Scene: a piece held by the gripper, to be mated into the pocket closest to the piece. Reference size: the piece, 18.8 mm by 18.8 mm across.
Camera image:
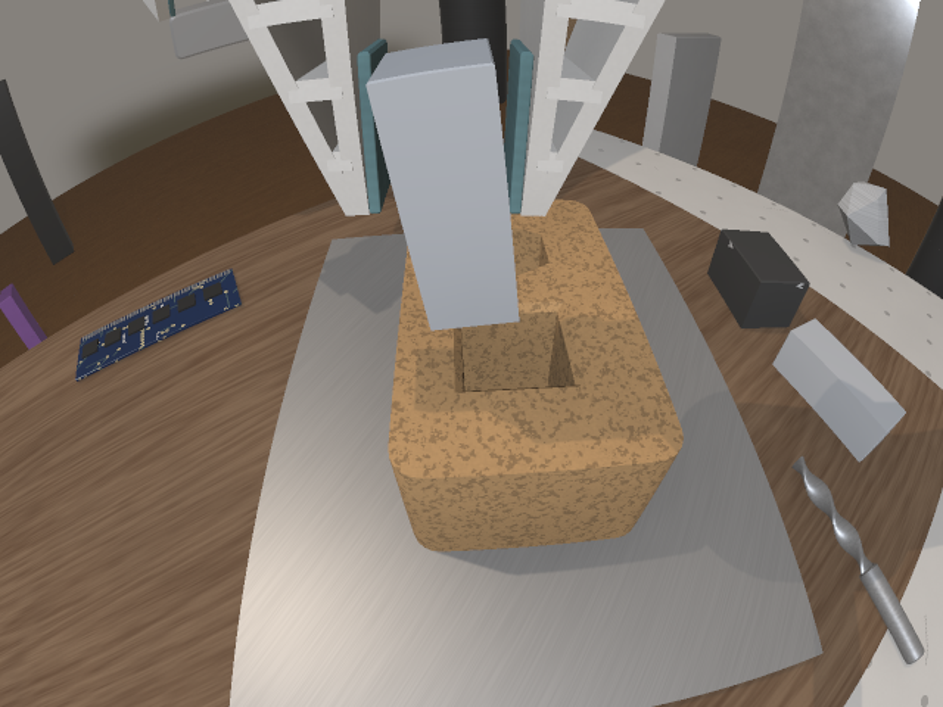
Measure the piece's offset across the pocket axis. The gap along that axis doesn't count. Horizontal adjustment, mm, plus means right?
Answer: 9.5 mm
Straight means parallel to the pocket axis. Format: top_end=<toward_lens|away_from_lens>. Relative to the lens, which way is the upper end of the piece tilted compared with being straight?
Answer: top_end=toward_lens
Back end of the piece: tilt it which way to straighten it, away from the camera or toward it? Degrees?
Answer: Away from the camera, 4.0°
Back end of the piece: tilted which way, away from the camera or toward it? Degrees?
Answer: Toward the camera, 4.0°
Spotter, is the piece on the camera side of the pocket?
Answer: No
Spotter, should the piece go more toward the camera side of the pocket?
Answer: Yes
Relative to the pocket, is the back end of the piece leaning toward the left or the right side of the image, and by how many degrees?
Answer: Toward the left side, 5.7 degrees
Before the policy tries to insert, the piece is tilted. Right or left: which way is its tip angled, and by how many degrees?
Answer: Right, 5.7 degrees
